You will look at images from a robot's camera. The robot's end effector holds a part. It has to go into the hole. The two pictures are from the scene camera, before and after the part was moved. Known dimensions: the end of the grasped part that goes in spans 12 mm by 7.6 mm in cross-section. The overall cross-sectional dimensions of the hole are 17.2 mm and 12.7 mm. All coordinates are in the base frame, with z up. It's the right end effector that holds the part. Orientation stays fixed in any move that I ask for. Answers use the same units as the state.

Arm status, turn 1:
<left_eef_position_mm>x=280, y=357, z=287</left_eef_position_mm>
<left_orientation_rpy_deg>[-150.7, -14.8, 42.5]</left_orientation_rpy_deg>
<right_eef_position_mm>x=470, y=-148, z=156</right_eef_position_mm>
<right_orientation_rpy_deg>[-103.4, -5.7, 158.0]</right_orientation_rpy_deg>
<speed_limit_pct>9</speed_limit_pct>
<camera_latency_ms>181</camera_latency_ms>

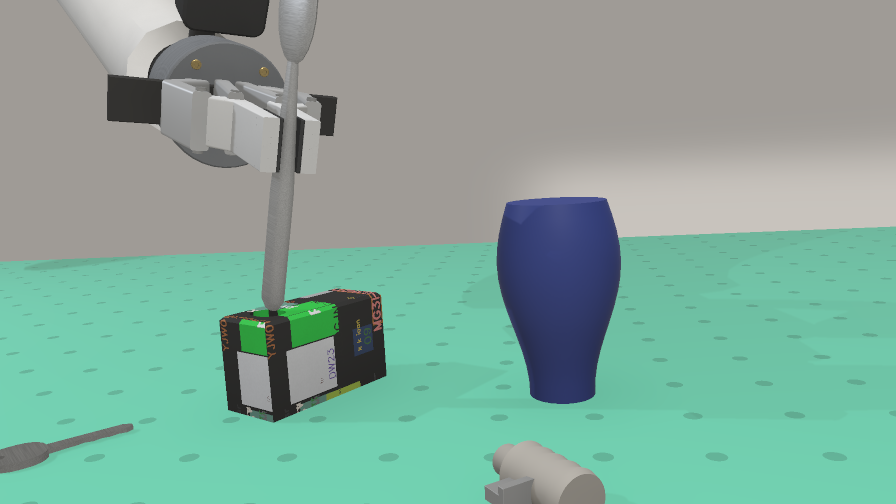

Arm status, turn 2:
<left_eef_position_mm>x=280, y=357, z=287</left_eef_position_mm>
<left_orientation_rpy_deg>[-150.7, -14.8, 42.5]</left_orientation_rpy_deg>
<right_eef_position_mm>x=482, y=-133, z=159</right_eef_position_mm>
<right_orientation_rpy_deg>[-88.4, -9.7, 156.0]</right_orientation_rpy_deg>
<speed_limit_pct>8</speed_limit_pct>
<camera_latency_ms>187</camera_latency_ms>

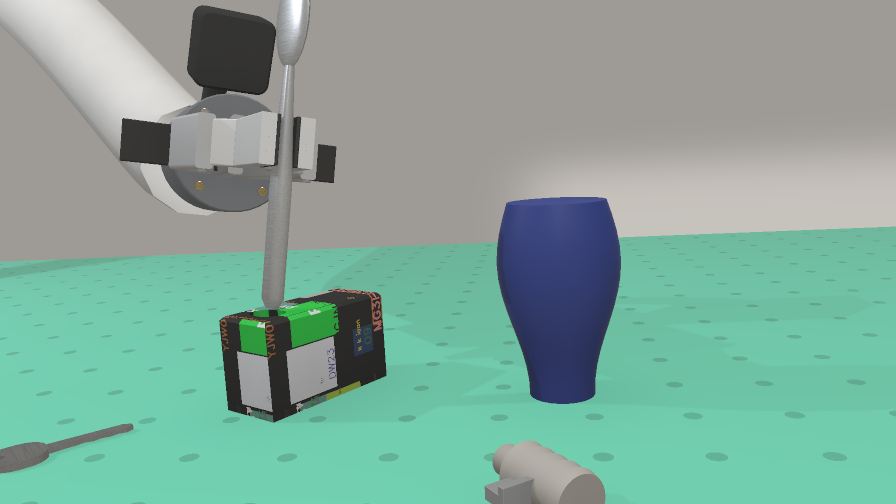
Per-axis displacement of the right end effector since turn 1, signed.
x=12, y=15, z=3
